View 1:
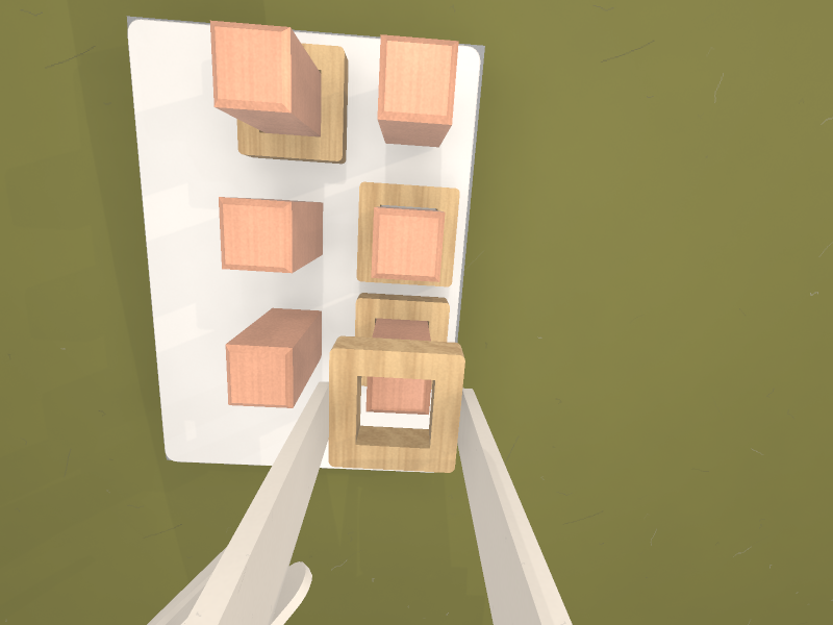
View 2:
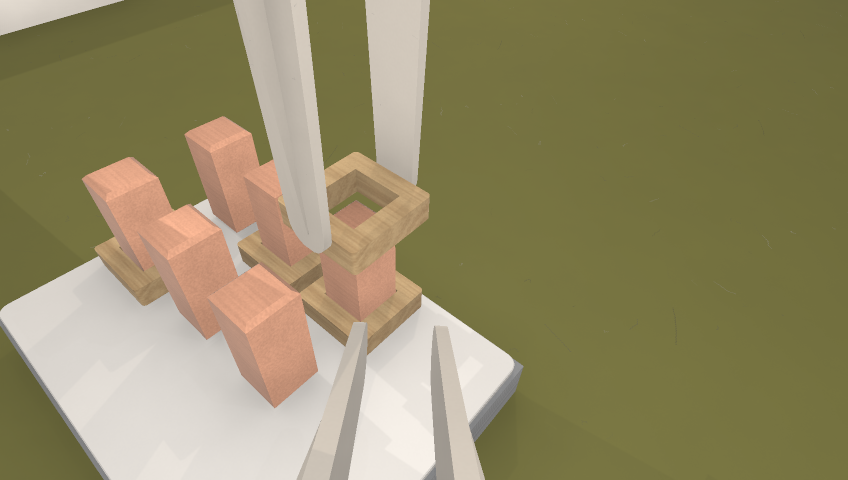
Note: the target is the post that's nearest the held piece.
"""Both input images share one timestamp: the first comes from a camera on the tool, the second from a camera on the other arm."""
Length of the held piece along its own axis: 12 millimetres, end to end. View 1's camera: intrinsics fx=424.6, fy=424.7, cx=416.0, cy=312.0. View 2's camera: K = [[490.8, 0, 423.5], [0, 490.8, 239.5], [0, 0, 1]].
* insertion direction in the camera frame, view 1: [-0.02, -0.25, 0.97]
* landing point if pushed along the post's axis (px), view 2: [357, 225]

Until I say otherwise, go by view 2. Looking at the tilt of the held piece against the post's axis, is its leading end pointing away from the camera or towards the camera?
away
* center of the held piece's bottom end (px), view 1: [396, 396]

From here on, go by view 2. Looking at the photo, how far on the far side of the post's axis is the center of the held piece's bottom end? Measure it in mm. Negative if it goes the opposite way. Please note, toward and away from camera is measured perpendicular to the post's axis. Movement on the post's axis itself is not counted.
-2.2

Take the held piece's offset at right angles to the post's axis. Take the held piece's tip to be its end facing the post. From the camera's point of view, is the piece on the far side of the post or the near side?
The near side
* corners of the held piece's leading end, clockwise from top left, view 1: [336, 335], [461, 342], [451, 452], [335, 446]

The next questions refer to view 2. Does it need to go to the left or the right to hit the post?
left

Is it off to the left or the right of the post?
right
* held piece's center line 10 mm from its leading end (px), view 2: [354, 200]
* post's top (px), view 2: [354, 221]

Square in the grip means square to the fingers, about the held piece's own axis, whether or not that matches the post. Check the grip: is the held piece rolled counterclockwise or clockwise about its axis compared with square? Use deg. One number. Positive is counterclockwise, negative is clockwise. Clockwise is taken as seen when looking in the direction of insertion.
0.0
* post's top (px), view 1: [399, 386]
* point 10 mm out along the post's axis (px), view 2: [353, 202]

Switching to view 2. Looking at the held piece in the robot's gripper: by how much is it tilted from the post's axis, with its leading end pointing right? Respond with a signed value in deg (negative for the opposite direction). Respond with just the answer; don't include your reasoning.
0.2
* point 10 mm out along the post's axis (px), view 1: [398, 399]
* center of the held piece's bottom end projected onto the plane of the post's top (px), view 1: [396, 392]
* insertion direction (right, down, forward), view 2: [-0.03, 0.71, 0.70]
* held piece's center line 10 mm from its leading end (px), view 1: [394, 410]
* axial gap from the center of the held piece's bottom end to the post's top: 3.0 mm
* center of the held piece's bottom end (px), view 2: [356, 219]
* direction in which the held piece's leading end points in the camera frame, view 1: [0.00, -0.26, 0.96]
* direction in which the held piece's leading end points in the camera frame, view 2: [-0.03, 0.69, 0.72]

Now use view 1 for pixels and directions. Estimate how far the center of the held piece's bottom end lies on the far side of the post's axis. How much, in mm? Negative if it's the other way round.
2.1

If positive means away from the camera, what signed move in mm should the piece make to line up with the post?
-2.1 mm

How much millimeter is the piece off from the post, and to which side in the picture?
0.8 mm to the left

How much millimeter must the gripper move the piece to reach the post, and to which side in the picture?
0.8 mm to the right
